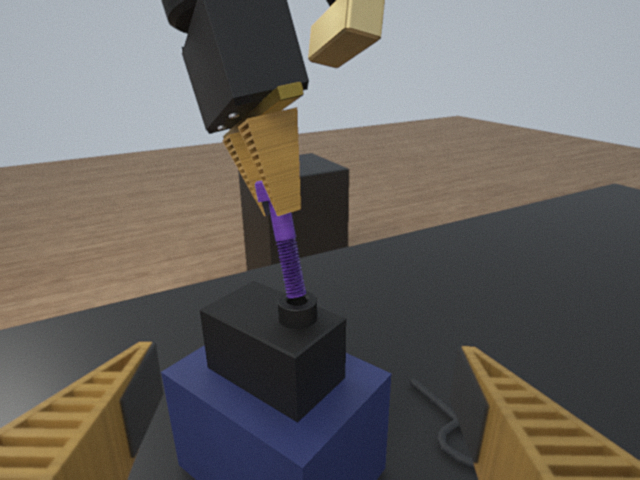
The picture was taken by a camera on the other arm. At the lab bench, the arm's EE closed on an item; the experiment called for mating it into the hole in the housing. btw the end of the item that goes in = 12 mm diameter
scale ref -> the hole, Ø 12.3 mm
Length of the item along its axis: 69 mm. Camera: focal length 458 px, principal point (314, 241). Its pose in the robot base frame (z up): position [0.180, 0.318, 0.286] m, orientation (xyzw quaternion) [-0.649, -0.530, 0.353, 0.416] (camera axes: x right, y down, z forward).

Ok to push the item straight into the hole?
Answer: Not yet. Tilt the item's tail end 9° to the right and 17° nearer to the camera, pivoting on its leading end. Move the item 1 mm further from the camera. Then push it straight in.

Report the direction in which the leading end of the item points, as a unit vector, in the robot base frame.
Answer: [0.30, 0.11, -0.95]

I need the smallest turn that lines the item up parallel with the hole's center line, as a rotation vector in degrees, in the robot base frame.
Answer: [-6, 18, 0]

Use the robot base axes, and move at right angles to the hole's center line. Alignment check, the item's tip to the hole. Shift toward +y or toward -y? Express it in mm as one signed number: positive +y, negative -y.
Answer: 0

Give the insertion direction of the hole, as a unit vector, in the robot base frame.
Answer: [0.00, 0.00, -1.00]
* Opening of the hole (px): (297, 299)
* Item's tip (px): (296, 295)
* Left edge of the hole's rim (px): (286, 300)
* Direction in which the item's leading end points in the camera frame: [0.18, 0.98, 0.13]
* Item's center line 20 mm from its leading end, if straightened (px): (295, 264)
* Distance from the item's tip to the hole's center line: 1 mm
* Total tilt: 19°
